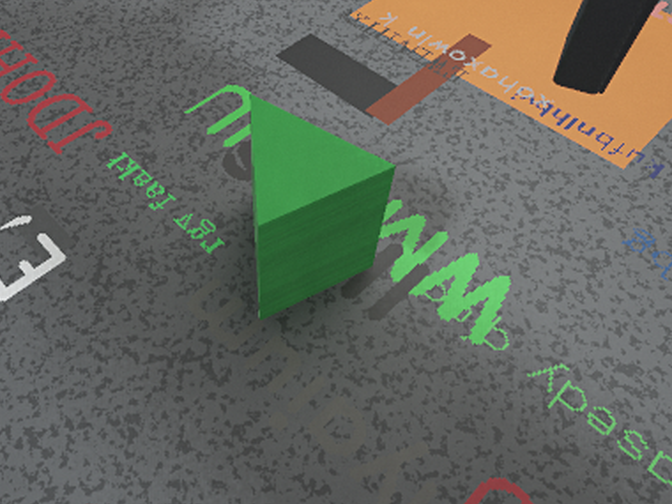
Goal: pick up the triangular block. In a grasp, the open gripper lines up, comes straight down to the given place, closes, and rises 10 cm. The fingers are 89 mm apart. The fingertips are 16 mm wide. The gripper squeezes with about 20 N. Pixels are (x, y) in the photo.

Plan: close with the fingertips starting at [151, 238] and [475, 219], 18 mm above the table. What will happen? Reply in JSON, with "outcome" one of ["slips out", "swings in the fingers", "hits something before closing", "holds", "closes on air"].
{"outcome": "holds"}
